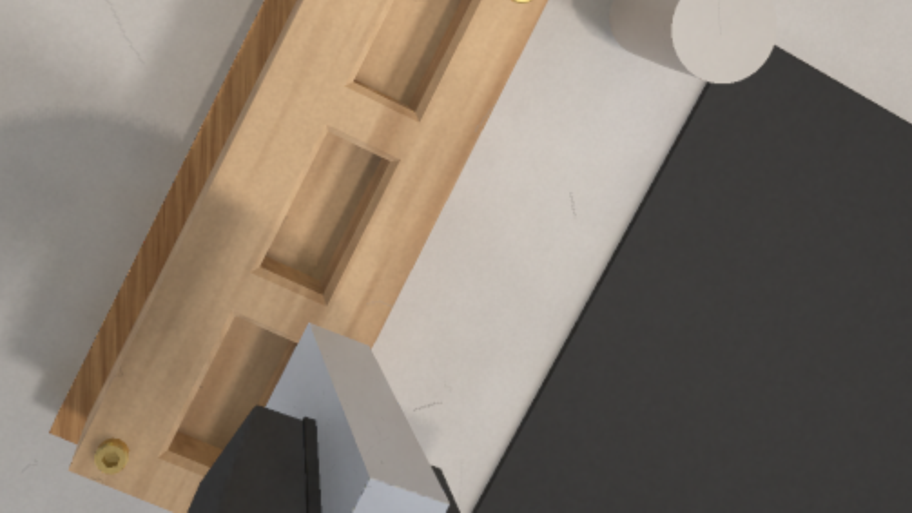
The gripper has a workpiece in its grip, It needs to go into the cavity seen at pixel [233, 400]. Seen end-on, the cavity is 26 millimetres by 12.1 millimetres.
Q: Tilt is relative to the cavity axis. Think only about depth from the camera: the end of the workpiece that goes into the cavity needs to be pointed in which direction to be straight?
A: Away from the camera

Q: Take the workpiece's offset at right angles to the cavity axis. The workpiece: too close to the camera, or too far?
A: Too close

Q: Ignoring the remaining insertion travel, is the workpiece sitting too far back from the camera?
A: No.

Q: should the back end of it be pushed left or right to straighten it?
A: left

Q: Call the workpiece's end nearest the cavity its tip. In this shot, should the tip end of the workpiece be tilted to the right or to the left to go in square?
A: It should be tilted to the right.

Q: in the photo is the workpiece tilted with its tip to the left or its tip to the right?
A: left

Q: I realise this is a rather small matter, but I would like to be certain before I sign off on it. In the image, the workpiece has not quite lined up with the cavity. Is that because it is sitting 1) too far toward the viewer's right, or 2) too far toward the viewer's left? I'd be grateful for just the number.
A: 1

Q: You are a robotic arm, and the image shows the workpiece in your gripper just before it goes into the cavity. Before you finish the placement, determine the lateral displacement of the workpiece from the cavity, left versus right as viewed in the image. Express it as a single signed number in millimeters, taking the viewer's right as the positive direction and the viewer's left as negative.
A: +10.5 mm
